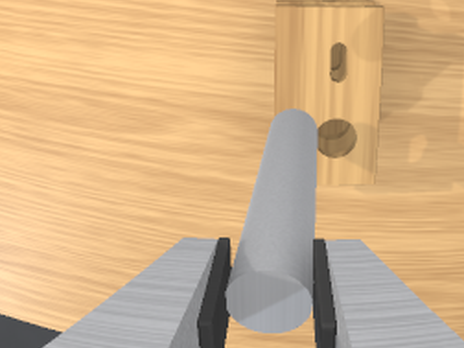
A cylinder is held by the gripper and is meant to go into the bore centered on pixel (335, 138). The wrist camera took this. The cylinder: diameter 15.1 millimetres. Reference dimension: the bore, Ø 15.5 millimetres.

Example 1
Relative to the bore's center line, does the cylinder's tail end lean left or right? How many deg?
left, 4°
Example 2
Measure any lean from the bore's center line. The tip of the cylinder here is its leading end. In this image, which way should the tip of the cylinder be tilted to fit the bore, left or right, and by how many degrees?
Left, 4 degrees
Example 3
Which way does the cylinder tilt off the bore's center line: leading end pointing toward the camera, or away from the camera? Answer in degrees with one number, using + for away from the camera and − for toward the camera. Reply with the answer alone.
-1
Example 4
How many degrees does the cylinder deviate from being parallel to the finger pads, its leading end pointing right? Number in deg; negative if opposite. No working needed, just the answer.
+4
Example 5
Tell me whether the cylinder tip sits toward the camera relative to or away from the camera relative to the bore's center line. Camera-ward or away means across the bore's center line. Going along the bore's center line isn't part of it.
toward
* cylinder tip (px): (293,131)
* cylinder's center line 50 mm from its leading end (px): (282,210)
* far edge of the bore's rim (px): (338,157)
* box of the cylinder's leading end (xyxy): [270, 109, 317, 152]
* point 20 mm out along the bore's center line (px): (341,159)
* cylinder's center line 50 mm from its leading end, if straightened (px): (296,203)
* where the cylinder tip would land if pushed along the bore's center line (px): (292,111)
